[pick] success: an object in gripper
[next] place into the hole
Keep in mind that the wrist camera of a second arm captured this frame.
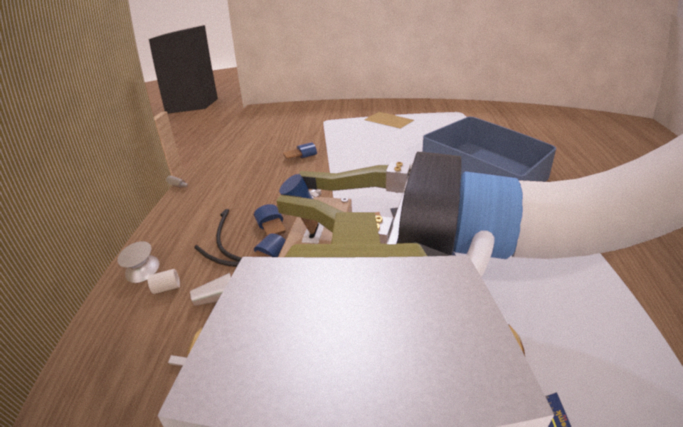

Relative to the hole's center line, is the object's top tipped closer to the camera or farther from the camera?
farther
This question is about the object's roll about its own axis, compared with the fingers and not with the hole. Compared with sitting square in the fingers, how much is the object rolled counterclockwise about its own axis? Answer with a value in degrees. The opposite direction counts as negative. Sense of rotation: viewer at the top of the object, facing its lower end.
5
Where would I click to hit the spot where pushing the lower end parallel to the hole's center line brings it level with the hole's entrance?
[314, 228]
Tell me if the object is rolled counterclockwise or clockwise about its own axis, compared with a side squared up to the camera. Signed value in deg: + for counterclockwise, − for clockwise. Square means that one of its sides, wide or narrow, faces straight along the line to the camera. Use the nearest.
-32
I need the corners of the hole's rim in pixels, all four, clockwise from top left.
[314, 223], [319, 223], [313, 238], [308, 237]
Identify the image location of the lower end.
[314, 227]
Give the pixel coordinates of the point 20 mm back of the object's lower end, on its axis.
[304, 208]
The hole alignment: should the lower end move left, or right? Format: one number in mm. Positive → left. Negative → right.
1
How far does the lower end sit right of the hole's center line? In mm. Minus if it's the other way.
1
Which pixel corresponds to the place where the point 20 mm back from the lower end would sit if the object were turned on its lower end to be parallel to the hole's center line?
[312, 207]
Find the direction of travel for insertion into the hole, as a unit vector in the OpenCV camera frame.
[0.06, 0.82, 0.57]
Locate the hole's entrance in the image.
[314, 230]
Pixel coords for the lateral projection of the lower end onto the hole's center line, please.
[313, 229]
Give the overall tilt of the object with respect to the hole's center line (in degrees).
19
